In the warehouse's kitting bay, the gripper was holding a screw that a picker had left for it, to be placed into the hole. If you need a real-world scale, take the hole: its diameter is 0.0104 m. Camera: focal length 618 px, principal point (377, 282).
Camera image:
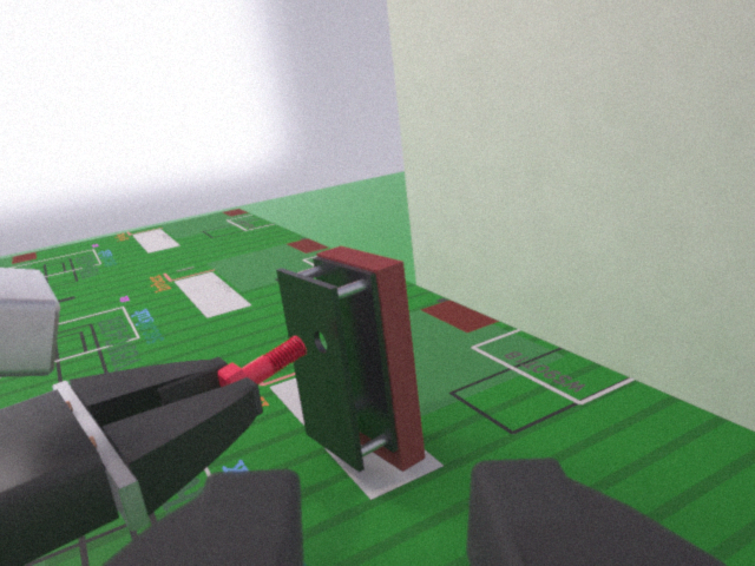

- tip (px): (300, 345)
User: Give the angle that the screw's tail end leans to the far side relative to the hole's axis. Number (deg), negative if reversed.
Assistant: 4.3
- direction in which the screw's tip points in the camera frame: [0.74, -0.46, 0.49]
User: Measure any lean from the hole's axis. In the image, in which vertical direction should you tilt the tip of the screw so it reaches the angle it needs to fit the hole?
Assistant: Down
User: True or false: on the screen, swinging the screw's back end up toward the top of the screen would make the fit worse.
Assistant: False
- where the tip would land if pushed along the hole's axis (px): (319, 337)
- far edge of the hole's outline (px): (315, 344)
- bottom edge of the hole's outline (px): (324, 353)
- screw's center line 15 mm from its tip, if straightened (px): (270, 357)
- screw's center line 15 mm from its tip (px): (272, 362)
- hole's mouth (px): (320, 342)
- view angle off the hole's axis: 63.4°
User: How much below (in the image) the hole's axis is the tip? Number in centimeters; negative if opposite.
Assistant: -0.2
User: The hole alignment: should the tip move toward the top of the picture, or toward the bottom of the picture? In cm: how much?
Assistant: 0.2 cm down
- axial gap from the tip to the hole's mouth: 1.0 cm
